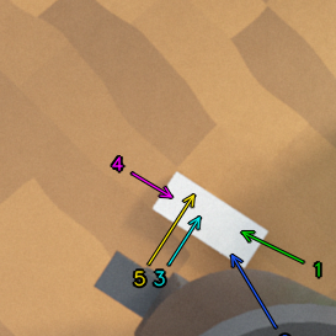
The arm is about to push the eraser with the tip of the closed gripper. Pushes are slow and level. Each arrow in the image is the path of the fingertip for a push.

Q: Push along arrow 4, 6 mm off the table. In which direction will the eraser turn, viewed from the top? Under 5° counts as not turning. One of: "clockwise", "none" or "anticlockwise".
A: none
